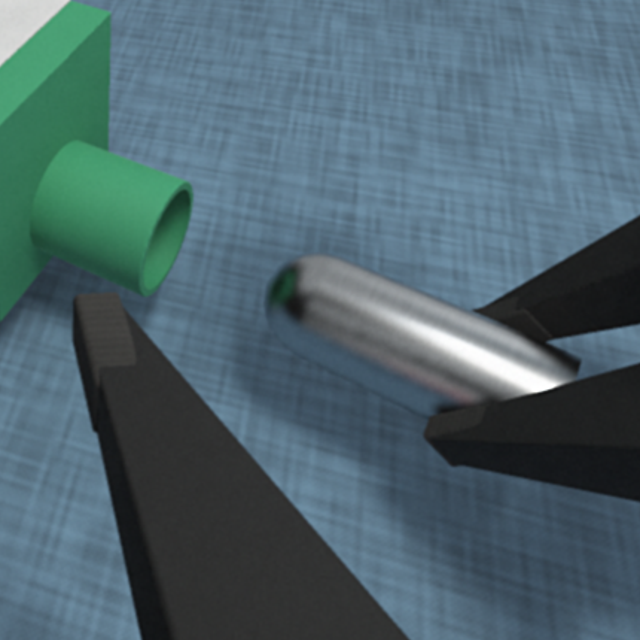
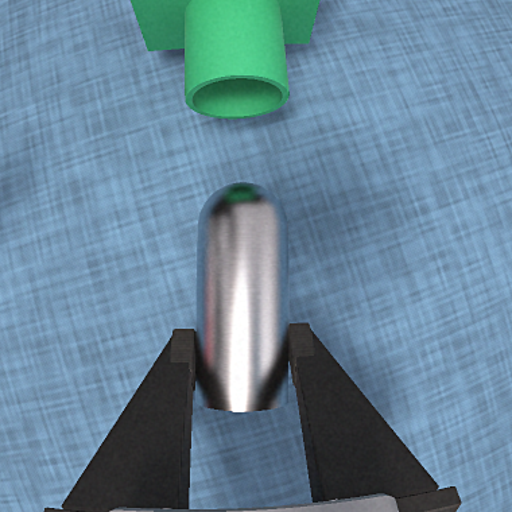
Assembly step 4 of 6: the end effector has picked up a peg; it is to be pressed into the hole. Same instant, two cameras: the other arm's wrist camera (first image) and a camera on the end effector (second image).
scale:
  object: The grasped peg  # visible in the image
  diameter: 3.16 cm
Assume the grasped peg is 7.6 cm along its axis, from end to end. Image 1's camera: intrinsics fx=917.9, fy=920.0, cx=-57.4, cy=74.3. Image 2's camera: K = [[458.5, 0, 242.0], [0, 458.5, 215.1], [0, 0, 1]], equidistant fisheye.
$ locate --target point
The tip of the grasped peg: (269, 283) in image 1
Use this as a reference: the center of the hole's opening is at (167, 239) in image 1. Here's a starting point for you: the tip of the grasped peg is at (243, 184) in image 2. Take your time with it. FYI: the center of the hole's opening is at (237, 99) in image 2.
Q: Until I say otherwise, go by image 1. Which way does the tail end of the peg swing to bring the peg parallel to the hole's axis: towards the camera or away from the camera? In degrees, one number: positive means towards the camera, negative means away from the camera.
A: -2.6
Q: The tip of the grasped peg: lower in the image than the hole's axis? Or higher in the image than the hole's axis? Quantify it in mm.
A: 0.5 mm lower
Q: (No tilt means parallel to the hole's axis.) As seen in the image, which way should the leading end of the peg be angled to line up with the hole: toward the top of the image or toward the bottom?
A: bottom
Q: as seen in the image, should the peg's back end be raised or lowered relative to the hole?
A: it should be raised.
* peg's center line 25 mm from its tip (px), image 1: (354, 322)
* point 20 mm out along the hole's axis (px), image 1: (228, 264)
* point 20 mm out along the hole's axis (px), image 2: (240, 149)
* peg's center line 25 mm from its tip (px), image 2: (242, 254)
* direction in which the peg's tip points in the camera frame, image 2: [0.01, -0.98, 0.20]
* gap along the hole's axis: 32.7 mm
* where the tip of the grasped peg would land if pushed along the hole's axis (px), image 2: (238, 100)
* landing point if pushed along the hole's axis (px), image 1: (168, 241)
